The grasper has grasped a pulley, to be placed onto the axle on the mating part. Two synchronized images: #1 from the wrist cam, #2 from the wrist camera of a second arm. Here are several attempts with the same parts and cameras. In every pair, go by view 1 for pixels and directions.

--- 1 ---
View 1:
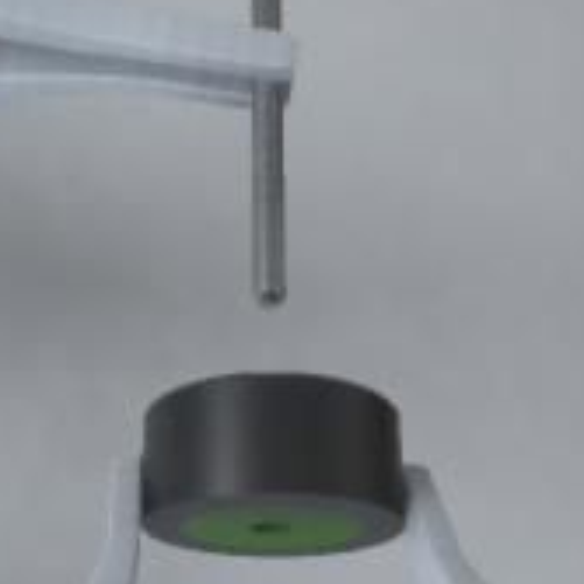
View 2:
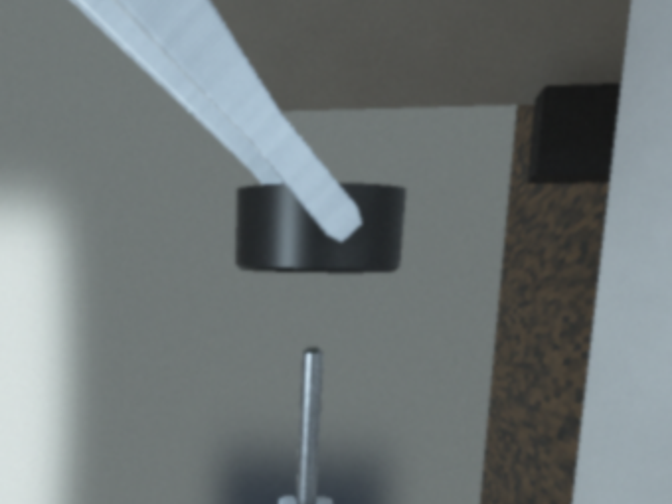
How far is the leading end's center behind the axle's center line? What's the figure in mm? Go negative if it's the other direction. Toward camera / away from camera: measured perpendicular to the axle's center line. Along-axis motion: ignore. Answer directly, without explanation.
0.0

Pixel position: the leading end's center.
[270, 414]

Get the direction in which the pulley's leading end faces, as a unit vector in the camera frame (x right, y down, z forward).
[0.04, -0.93, 0.36]

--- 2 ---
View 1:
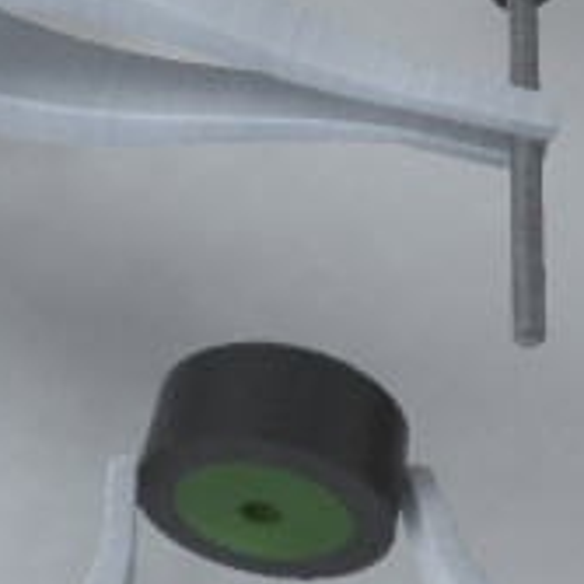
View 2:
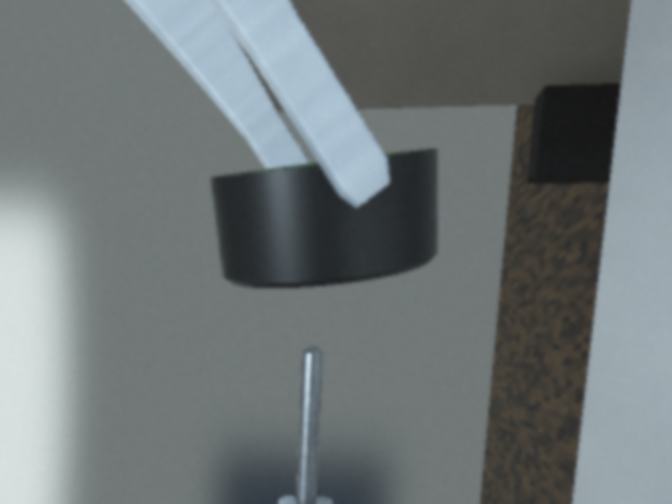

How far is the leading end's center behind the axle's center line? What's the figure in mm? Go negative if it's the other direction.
-6.5

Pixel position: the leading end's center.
[282, 416]

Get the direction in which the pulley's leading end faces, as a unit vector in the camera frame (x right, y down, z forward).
[0.25, -0.79, 0.57]

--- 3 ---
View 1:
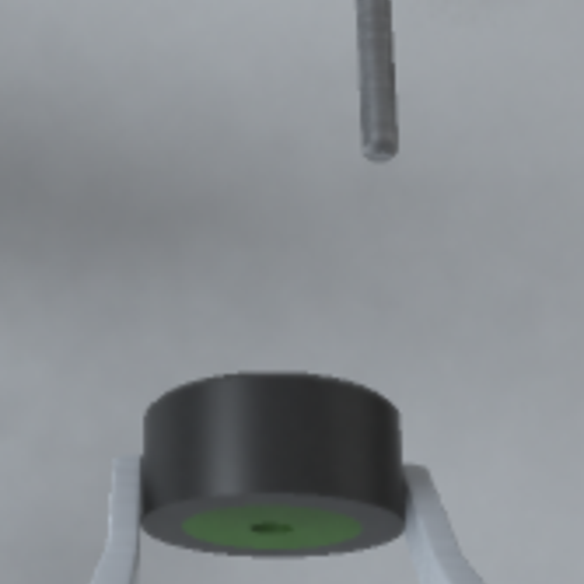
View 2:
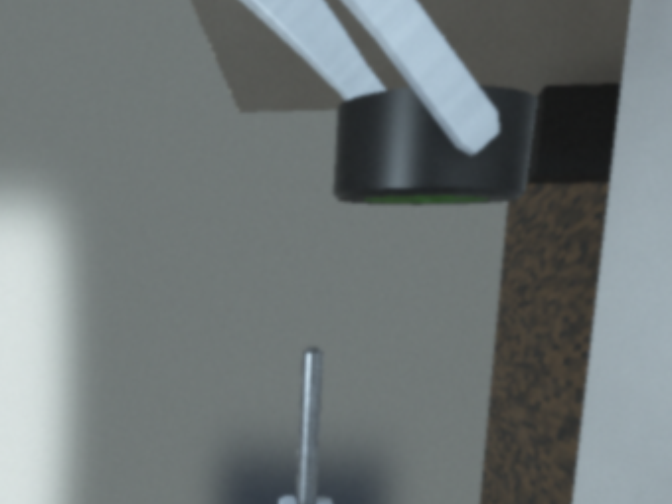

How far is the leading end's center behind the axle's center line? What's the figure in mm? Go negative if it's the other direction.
+12.7

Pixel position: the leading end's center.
[270, 414]

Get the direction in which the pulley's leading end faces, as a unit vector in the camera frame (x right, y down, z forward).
[0.04, -0.93, 0.36]
